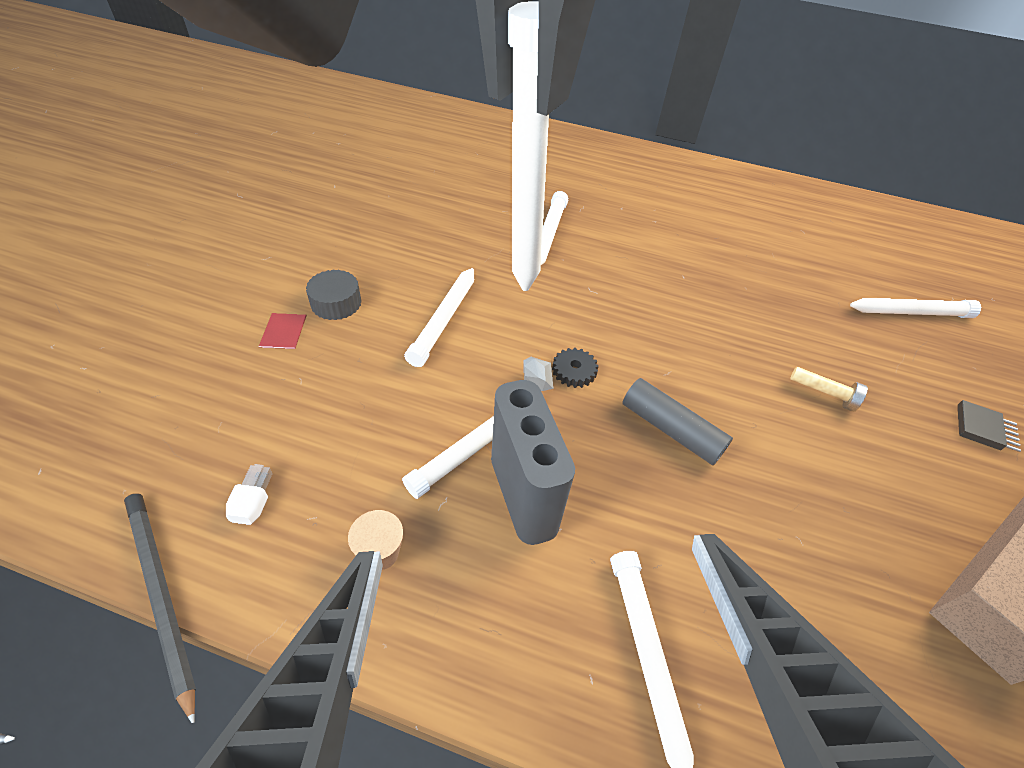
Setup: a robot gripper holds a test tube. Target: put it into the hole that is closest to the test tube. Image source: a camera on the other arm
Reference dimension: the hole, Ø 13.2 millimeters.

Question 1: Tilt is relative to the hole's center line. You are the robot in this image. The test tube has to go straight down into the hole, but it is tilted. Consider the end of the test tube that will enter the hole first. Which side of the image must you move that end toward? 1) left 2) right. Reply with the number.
1

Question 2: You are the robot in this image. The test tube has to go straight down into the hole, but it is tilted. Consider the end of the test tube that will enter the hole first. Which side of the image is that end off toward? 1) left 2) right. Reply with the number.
2

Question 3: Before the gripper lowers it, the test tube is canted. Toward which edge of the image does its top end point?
Left

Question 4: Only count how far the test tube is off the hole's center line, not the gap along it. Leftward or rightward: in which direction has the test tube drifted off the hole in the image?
Leftward

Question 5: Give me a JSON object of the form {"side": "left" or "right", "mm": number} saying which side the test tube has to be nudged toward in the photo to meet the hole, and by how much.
{"side": "right", "mm": 3.8}

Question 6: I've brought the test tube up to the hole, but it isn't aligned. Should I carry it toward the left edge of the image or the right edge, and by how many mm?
The right edge, 3.8 mm
